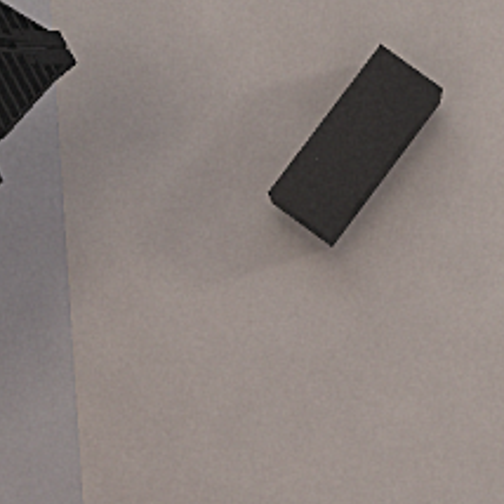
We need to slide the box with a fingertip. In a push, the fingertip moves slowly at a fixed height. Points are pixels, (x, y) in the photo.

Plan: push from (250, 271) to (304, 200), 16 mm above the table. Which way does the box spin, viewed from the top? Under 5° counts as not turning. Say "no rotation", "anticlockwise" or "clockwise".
no rotation
